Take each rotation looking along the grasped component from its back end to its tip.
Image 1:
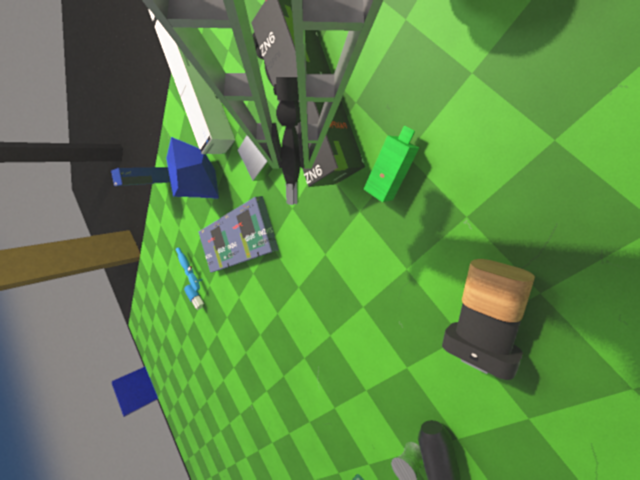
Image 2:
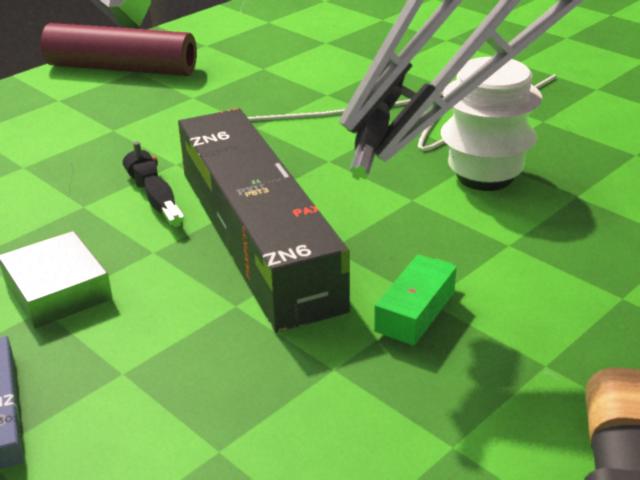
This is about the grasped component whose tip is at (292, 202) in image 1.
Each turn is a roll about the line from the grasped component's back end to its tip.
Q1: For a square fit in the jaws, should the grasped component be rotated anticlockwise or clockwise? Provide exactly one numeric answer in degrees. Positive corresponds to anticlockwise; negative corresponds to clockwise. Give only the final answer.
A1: 16
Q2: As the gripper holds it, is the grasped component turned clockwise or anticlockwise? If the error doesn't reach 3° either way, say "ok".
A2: Clockwise
